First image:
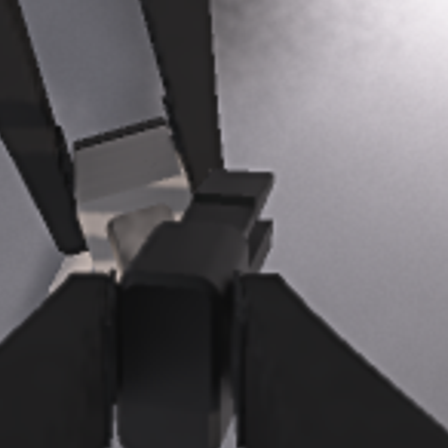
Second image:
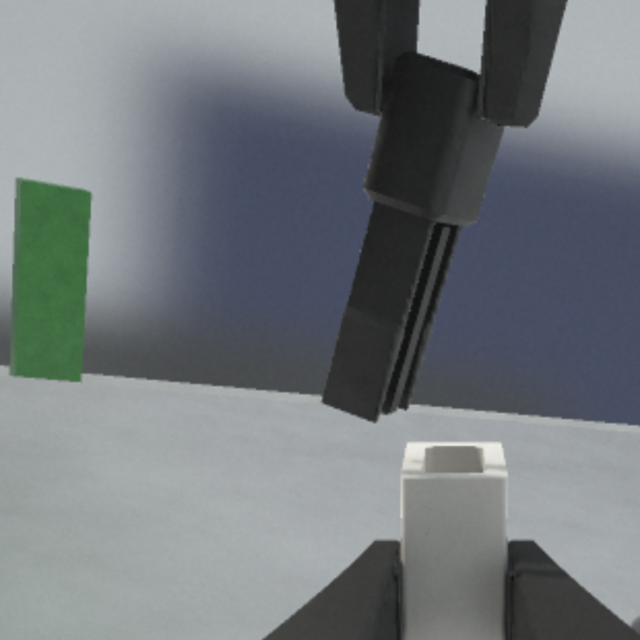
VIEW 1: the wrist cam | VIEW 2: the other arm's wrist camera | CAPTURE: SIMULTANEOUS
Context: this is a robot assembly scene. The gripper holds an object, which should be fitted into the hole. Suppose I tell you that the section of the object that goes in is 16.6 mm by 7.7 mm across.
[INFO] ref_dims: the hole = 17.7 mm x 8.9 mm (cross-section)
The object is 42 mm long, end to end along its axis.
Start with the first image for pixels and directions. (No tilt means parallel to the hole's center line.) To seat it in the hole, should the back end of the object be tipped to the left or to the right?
right
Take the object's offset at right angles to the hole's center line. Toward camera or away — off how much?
5 mm toward the camera.
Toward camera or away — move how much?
5 mm away from the camera.
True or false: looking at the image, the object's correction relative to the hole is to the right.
False
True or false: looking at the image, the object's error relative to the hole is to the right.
True
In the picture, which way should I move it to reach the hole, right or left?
left
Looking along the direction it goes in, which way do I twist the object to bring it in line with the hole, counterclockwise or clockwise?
Twist it 15° counterclockwise.
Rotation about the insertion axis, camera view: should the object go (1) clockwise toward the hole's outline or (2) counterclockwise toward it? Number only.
2
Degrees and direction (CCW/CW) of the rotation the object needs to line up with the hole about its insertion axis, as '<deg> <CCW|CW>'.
15 CCW
